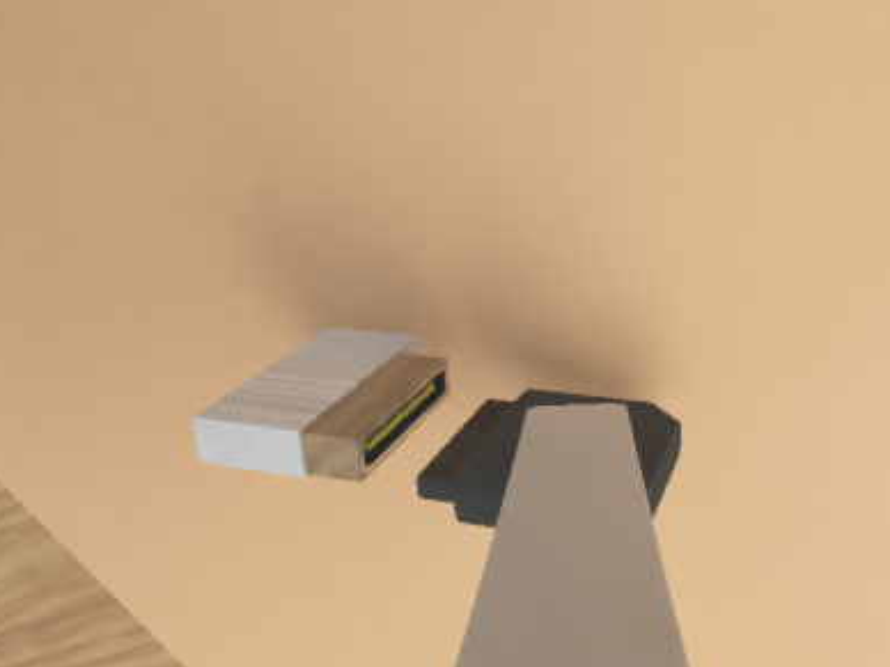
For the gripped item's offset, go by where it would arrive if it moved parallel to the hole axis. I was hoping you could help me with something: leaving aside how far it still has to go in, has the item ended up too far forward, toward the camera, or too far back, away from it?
back

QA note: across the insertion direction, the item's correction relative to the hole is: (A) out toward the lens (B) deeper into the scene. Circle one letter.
A

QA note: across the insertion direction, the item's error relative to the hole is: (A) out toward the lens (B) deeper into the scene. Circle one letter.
B

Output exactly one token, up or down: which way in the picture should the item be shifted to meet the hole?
up

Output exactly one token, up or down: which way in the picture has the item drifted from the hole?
down

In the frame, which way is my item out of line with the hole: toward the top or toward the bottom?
bottom
